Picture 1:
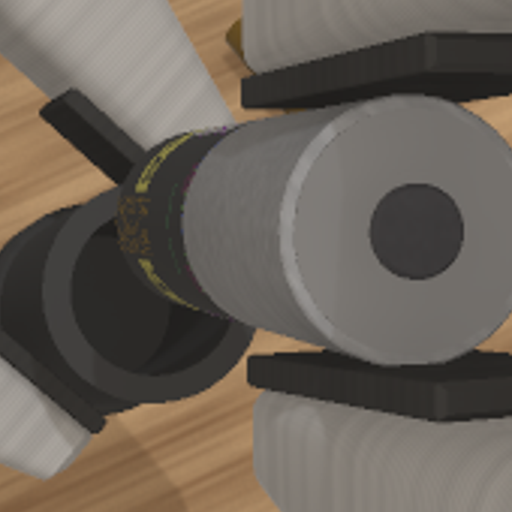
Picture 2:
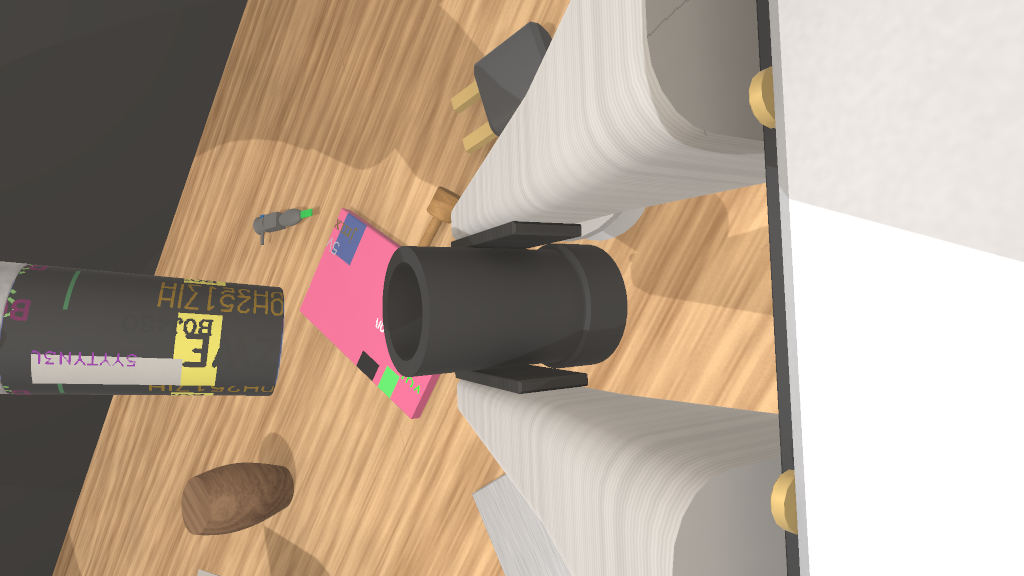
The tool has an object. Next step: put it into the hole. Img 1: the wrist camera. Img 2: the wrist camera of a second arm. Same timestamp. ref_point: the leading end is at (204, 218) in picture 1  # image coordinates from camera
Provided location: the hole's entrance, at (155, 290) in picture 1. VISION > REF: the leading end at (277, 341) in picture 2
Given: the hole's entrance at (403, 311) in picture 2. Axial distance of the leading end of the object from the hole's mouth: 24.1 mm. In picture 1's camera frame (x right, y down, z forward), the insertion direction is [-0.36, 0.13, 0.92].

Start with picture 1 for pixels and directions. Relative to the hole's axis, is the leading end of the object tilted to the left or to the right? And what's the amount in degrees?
right, 2°
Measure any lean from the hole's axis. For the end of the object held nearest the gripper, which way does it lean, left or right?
left
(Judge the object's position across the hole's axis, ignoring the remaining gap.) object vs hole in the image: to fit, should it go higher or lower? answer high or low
low
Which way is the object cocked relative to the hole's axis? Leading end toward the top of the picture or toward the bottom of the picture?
up
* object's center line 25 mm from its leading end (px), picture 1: (264, 222)
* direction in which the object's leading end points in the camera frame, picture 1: [-0.32, 0.01, 0.95]
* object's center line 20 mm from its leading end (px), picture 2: (136, 334)
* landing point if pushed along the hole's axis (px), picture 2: (411, 333)
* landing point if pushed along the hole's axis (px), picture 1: (152, 241)
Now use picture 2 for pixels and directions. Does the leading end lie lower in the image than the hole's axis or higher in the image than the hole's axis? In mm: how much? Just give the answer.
lower, 4.3 mm
